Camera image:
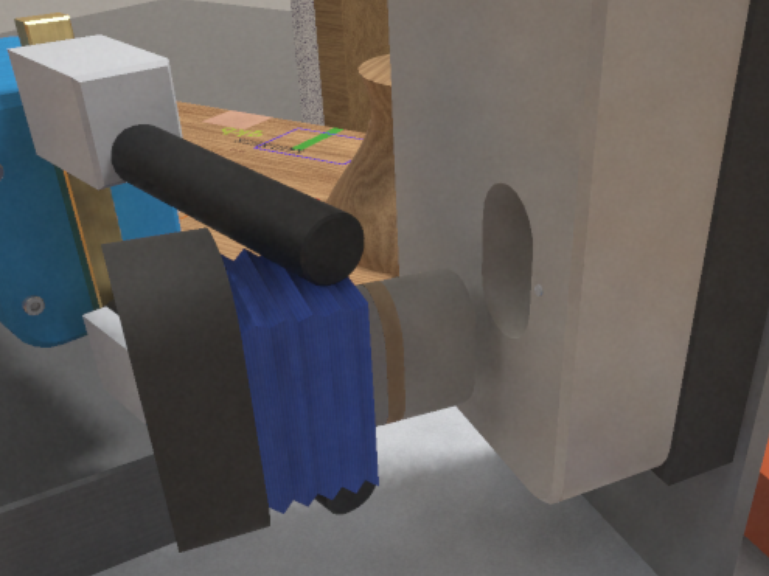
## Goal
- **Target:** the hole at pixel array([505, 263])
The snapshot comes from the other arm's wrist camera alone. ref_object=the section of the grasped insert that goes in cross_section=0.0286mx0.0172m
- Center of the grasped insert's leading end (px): (457, 336)
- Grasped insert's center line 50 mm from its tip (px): (197, 396)
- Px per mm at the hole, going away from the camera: 2.5
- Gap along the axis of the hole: 6 mm
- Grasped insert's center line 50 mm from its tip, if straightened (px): (199, 402)
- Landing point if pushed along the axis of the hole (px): (485, 329)
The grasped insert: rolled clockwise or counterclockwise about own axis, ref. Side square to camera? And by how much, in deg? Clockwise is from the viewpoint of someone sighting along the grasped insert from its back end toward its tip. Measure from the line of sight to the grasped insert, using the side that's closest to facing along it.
Clockwise, 34°
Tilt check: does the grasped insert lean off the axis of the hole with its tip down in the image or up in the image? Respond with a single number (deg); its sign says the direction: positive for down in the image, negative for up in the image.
1
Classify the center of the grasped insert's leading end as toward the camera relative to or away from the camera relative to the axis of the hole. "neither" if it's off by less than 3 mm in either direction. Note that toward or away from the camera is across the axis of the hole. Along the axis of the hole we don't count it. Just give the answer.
Away
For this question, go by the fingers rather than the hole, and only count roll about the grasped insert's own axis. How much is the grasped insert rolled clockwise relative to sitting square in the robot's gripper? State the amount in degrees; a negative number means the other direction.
0
